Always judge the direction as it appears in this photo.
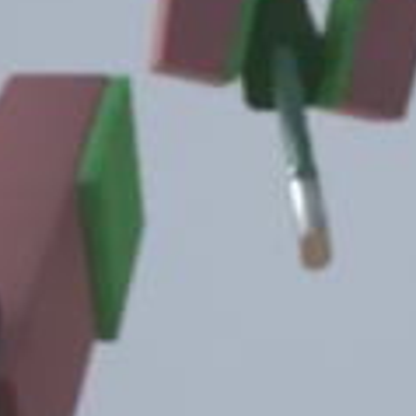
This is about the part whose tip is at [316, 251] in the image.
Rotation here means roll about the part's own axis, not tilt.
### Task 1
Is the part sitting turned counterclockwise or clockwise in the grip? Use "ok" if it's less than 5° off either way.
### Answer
Counterclockwise
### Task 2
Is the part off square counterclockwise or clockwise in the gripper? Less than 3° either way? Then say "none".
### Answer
Counterclockwise
